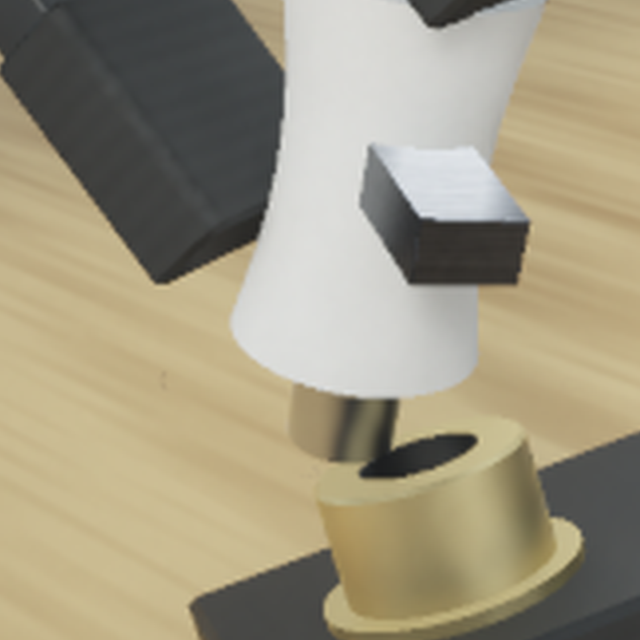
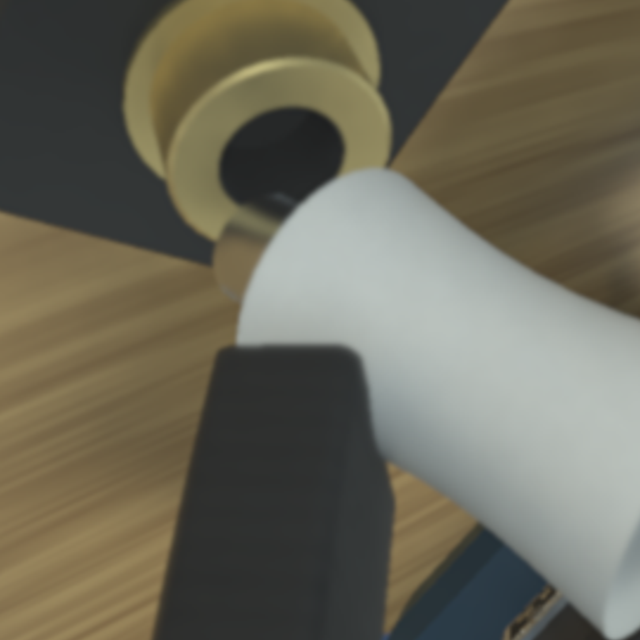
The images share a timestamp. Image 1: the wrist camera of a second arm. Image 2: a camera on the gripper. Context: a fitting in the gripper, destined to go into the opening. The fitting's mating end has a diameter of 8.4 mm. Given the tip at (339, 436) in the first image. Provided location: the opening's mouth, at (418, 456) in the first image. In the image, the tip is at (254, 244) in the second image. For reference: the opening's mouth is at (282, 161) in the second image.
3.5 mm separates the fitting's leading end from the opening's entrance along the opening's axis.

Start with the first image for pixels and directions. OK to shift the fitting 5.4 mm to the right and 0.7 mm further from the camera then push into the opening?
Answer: Not yet. Tilt the fitting's tail end 23° to the left and 19° further from the camera, pivoting on its tip. Then make that move, and guide it straight in.
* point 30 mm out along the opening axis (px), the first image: (308, 86)
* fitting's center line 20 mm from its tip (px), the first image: (378, 201)
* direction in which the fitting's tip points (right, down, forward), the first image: [-0.20, 0.88, 0.43]
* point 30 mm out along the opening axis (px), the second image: (416, 472)
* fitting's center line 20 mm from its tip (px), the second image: (460, 366)
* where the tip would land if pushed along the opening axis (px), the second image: (244, 215)
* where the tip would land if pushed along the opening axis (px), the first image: (352, 478)
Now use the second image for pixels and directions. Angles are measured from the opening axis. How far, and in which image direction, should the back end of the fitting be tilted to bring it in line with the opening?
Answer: 29° to the left
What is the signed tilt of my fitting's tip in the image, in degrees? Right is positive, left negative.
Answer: -29°
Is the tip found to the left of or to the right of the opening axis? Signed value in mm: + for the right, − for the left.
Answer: -4.1
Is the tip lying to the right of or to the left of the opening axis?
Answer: left
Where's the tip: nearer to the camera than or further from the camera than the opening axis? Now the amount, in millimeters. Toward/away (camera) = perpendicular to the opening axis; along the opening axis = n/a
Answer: 3.5 mm further
